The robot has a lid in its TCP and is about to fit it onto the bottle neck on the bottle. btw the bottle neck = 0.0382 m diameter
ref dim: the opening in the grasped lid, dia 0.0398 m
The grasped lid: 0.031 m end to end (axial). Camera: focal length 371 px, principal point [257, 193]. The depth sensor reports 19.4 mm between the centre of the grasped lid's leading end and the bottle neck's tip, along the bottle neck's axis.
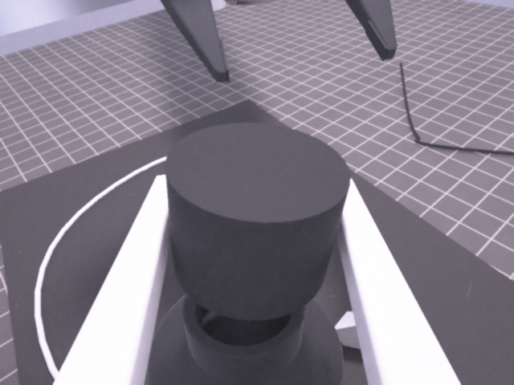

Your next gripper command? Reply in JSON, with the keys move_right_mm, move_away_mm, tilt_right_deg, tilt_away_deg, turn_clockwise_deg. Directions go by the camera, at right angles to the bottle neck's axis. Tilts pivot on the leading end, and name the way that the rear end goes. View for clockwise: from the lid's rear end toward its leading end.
{"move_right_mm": -2.3, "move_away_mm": -0.1, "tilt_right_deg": -5, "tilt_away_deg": 0, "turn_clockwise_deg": 0}
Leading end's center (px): [250, 255]
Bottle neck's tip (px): [243, 300]
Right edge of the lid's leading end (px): [324, 257]
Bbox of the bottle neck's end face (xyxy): [184, 257, 302, 355]
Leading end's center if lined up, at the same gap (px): [242, 256]
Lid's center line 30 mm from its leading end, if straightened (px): [248, 164]
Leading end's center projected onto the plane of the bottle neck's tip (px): [251, 299]
